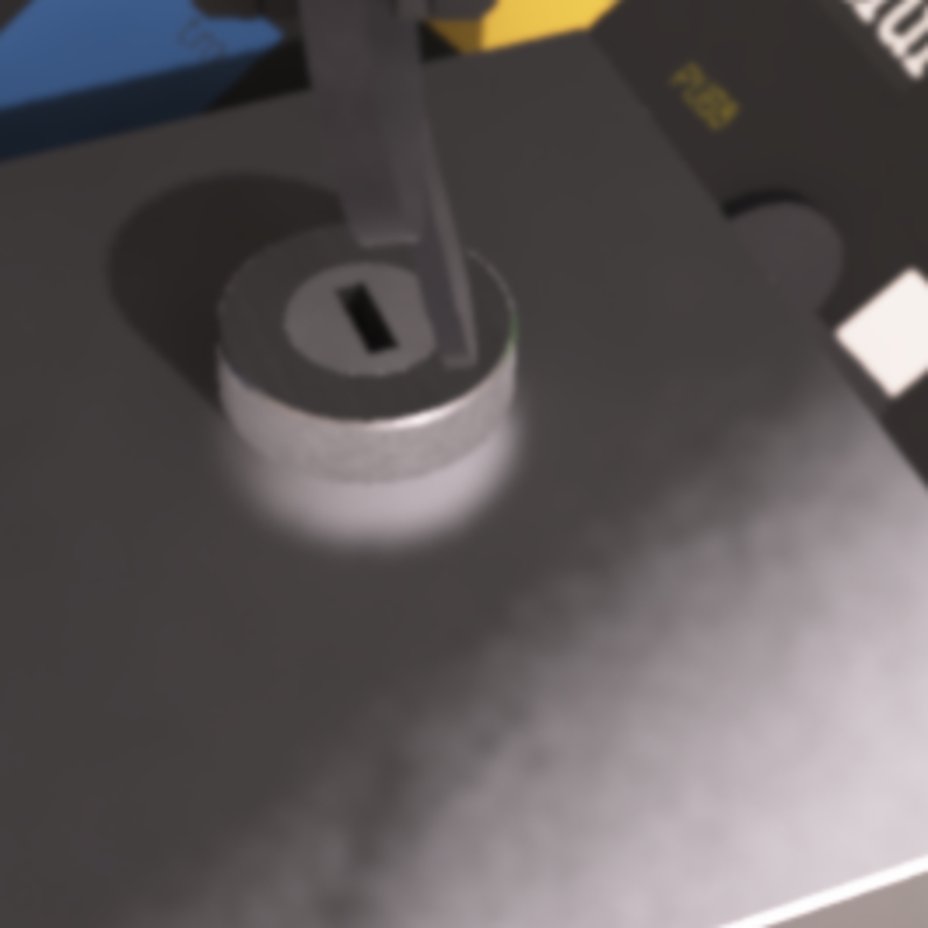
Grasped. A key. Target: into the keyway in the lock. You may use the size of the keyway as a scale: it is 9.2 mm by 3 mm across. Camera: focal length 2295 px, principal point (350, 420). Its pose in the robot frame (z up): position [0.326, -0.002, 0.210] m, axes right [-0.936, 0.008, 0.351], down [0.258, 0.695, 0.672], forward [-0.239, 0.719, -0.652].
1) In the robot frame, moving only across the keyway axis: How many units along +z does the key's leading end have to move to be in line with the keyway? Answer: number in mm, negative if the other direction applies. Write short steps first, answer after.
Move right ≈ -7.8 mm, along [-0.93, 0.00, 0.38]
Move to the far side ≈ 26.5 mm, along [-0.38, 0.00, -0.93]
z: -7.8 × 0.38 + 26.5 × -0.93 = -27.6 mm
Answer: -27.6
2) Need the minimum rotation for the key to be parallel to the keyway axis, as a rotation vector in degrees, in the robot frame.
[13, 0, -15]
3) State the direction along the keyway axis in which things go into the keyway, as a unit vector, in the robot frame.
[0.00, 1.00, 0.00]
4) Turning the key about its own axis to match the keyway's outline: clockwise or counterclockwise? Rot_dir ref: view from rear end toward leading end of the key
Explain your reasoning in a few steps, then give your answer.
Across its leading end, its midline runs from (446, 353) to (476, 350)
Matched to the keyway, that would run from (447, 358) to (474, 346)
So it's rolled about 21° clockwise
Answer: counterclockwise
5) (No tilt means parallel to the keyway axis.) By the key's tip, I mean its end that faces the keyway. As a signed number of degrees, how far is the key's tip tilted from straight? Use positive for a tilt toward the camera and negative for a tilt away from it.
-18°
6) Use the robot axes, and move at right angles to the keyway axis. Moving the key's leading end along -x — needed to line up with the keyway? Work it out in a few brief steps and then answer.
Move right ≈ -7.8 mm, along [-0.93, 0.00, 0.38]
Move to the far side ≈ 26.5 mm, along [-0.38, 0.00, -0.93]
x: -7.8 × -0.93 + 26.5 × -0.38 = -2.8 mm
Answer: yes
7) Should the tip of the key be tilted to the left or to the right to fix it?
The tip should be tilted to the left.
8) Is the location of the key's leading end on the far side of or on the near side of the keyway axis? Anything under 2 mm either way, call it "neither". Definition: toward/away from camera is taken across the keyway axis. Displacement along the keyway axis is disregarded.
near side
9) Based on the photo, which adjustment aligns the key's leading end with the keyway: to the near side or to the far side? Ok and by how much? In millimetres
far side, 26.5 mm
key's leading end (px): (461, 352)
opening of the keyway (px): (366, 318)
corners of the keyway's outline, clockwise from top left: (332, 289), (363, 281), (400, 347), (369, 355)
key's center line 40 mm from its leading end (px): (374, 38)
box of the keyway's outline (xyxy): [332, 281, 400, 355]
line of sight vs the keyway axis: 47°
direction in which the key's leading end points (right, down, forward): [0.17, 0.44, 0.88]
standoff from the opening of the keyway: 21.7 mm
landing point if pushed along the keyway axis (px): (453, 543)
